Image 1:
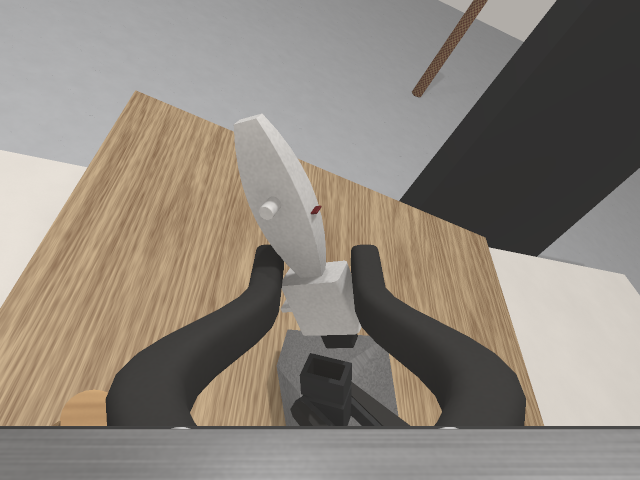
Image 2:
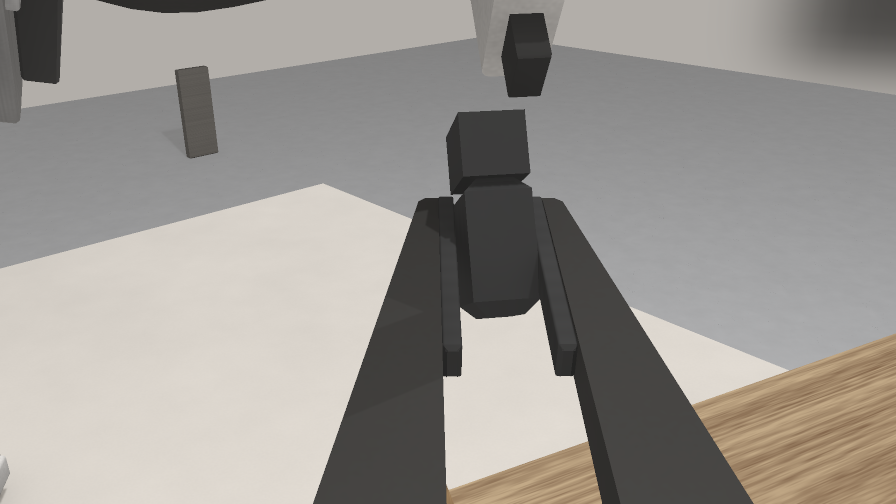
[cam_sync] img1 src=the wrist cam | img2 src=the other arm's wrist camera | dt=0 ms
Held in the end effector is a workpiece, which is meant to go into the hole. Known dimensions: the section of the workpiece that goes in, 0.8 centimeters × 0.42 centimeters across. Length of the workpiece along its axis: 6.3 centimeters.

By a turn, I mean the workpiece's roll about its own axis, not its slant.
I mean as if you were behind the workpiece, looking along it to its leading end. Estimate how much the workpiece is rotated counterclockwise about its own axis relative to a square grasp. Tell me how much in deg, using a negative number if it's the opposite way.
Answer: -21
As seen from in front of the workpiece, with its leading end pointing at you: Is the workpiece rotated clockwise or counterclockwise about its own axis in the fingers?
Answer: Counterclockwise
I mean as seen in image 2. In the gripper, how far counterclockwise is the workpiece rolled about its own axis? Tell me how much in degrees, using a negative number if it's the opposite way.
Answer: 21
